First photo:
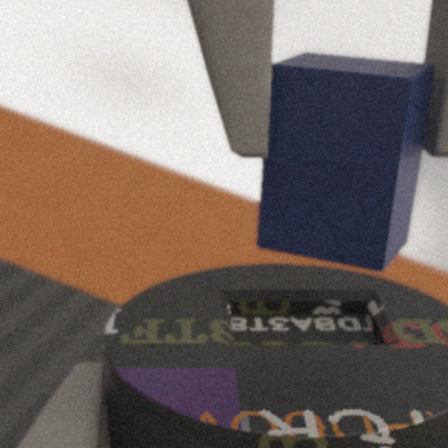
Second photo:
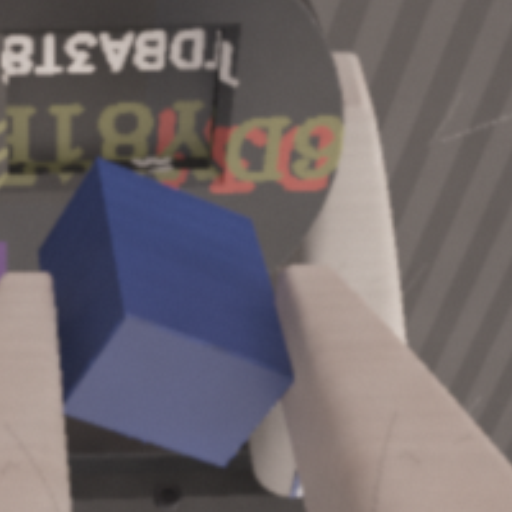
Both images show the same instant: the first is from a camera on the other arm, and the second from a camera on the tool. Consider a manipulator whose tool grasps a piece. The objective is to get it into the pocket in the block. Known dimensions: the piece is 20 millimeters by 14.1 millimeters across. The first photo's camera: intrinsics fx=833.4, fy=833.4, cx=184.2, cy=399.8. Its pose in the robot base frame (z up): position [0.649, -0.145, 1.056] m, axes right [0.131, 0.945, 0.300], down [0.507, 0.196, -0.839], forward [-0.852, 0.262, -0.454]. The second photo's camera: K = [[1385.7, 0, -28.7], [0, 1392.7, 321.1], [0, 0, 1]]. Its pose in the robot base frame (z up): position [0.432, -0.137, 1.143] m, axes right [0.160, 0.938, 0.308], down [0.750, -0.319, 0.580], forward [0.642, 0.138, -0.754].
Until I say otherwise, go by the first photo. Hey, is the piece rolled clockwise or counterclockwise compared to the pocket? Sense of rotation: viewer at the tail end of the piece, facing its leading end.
Clockwise
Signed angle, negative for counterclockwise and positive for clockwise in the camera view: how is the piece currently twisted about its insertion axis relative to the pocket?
27°
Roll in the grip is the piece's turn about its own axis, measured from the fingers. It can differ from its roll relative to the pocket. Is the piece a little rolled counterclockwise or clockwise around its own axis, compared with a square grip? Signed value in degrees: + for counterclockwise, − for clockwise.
-27
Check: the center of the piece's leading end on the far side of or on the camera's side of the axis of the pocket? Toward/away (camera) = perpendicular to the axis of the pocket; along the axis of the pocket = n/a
Camera's side
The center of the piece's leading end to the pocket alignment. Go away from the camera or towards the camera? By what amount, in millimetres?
Away, 6 mm
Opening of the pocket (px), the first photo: (304, 315)
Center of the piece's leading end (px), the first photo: (332, 246)
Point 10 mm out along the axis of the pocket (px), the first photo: (309, 260)
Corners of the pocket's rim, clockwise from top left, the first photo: (228, 292), (367, 292), (390, 340), (234, 340)
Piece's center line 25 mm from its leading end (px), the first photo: (352, 77)
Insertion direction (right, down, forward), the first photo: [0.00, 0.86, 0.51]
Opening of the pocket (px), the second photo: (112, 111)
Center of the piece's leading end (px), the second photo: (143, 233)
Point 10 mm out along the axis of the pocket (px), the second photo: (120, 159)
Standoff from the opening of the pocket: 15 mm
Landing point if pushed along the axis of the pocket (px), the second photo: (130, 159)
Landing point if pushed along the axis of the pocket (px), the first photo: (324, 332)
